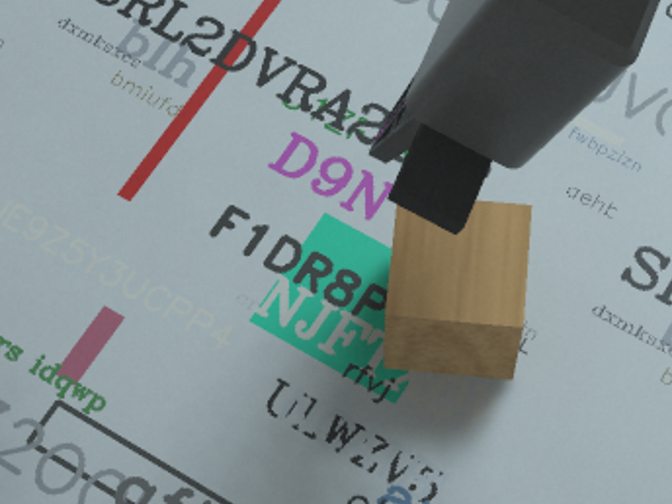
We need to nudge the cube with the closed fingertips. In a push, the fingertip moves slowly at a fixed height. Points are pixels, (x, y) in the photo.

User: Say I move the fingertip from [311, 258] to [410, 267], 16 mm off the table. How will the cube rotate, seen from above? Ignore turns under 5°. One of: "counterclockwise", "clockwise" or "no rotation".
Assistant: clockwise
